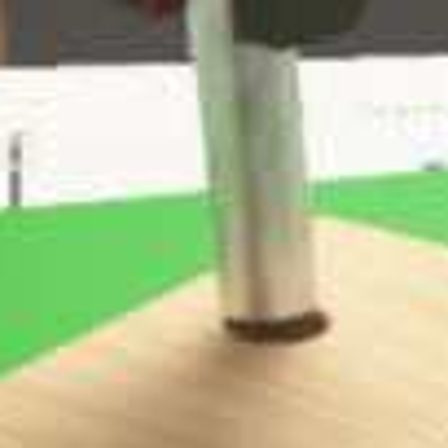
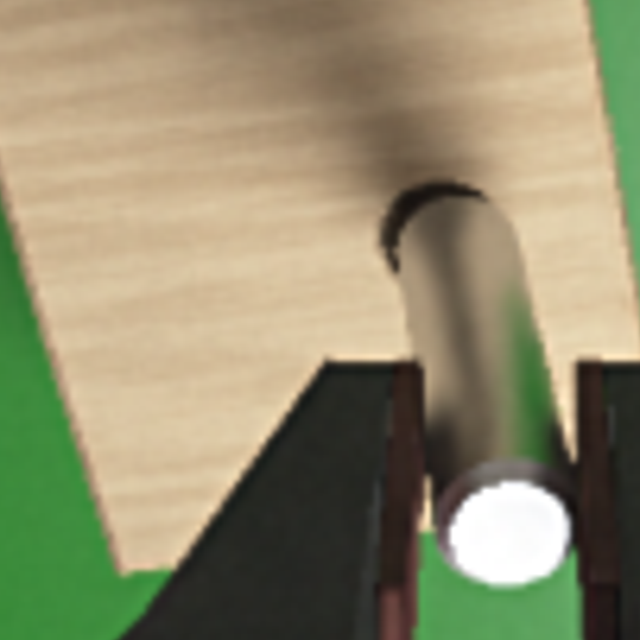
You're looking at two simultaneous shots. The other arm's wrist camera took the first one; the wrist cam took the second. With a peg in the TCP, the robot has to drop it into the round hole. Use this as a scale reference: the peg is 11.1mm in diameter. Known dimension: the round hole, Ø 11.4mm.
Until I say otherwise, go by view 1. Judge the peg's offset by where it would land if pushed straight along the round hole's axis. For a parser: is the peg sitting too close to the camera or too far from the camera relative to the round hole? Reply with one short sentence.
It is too far from the camera.
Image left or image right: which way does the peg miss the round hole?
Image left
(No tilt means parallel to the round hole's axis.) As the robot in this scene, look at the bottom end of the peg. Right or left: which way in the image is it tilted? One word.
right
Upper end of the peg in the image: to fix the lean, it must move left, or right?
right
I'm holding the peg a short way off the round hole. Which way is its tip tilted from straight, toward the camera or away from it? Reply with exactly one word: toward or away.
toward
